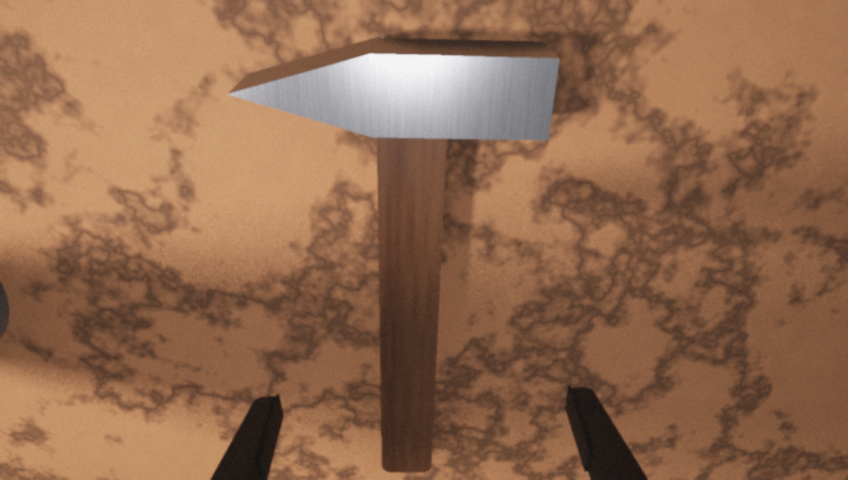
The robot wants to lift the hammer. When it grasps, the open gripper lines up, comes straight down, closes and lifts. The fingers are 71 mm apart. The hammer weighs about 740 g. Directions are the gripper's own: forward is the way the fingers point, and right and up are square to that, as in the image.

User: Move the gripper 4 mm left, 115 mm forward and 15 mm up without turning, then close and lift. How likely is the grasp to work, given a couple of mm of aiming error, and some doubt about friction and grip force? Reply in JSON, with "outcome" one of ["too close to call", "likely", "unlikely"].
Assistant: {"outcome": "too close to call"}

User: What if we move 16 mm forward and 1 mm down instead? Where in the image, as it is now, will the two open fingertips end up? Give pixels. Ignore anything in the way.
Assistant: [293, 364] and [552, 357]

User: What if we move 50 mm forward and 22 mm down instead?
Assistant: [319, 343] and [526, 337]
